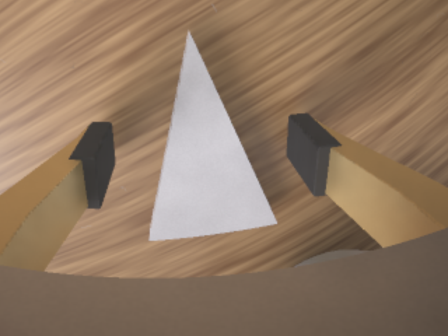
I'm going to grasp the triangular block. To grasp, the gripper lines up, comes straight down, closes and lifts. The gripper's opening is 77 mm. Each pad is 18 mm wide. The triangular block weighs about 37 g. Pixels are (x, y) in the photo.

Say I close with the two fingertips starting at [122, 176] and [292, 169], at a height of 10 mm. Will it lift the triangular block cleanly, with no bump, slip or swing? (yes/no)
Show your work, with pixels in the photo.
Way in: clear.
The fingers overlap it by 4 mm from their tips.
Width at the pads: 47 mm
Once gripped, the pads press on it about 20° from head-on.
Weight: about 37 g
Center of mass: [205, 170], 1 mm horizontally from the middle of where it's gripped
The pads can hold that.
Answer: yes
